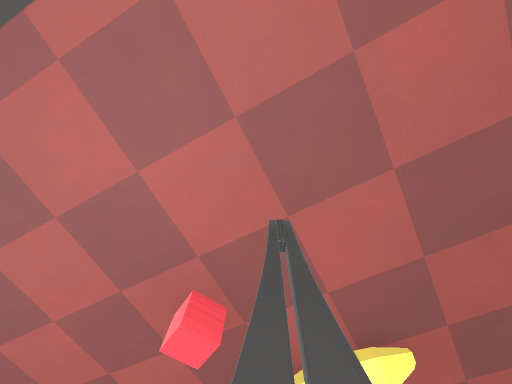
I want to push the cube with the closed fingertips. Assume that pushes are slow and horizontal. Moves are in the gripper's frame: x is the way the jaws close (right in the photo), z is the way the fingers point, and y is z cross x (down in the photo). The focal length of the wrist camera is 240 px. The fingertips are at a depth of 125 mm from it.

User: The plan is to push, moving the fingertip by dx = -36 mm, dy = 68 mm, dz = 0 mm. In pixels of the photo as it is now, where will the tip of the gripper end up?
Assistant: (214, 319)

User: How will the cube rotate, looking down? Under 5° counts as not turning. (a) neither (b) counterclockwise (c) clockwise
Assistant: c
